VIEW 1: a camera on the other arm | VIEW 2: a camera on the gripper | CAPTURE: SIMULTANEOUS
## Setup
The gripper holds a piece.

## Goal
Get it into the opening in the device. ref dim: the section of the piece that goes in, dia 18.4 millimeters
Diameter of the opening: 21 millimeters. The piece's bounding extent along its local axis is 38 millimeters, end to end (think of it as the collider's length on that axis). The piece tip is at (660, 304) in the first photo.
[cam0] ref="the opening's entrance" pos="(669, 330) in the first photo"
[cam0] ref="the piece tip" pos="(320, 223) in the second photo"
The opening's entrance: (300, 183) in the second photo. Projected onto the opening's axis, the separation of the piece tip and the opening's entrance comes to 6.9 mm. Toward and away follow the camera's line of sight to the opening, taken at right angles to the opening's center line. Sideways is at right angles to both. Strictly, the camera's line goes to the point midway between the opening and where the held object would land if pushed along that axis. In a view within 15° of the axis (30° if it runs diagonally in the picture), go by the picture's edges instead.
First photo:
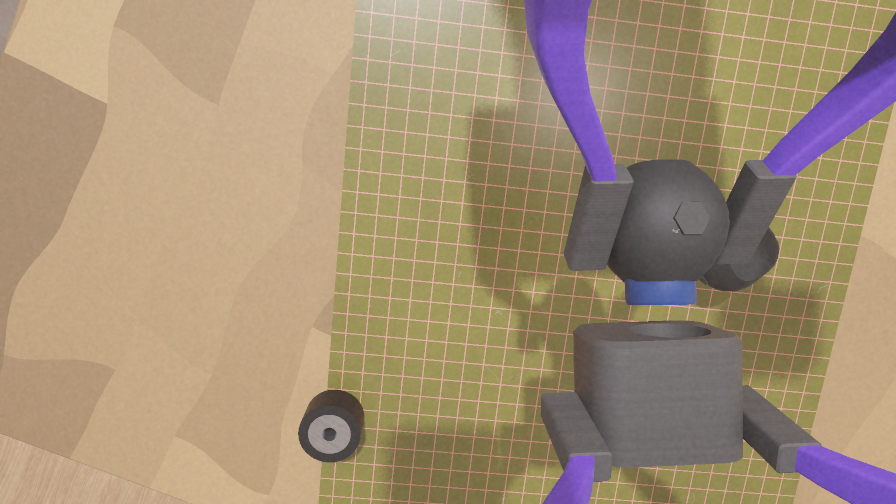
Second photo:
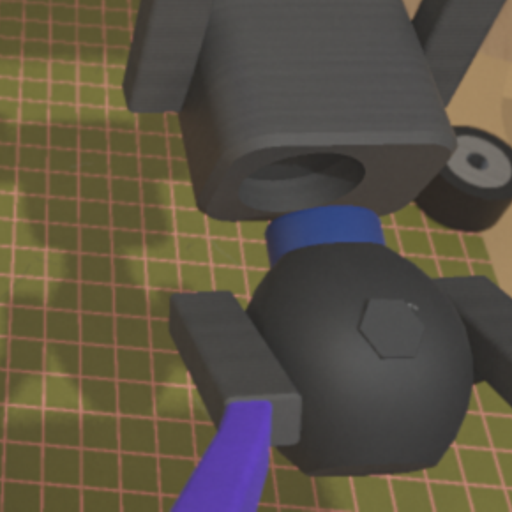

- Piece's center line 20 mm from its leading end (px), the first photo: (657, 232)
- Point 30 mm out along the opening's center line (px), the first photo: (668, 220)
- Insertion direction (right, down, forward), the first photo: [0.03, 1.00, 0.05]
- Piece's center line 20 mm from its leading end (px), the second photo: (344, 345)
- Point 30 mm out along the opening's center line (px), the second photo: (348, 358)
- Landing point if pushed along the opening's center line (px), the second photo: (310, 186)
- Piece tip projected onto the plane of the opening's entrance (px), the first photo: (660, 329)

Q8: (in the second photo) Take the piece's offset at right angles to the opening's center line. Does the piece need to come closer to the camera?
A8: Yes.

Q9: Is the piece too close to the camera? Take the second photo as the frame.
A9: No.

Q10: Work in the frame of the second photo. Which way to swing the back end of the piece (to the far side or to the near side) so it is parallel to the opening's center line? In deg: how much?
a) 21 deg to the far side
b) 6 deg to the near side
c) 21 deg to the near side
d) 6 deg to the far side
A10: b

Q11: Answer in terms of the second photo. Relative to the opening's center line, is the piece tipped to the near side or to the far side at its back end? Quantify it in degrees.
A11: Far side, 6 deg

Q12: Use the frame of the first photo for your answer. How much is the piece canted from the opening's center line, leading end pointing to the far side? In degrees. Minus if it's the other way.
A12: -7

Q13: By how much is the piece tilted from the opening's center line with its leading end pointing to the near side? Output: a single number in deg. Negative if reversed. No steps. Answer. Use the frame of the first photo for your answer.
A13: 7

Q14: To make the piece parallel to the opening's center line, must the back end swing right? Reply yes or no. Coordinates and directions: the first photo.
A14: Yes

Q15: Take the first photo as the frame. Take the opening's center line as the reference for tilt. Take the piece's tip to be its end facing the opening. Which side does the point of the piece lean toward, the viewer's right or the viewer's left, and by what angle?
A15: The viewer's right, 2°
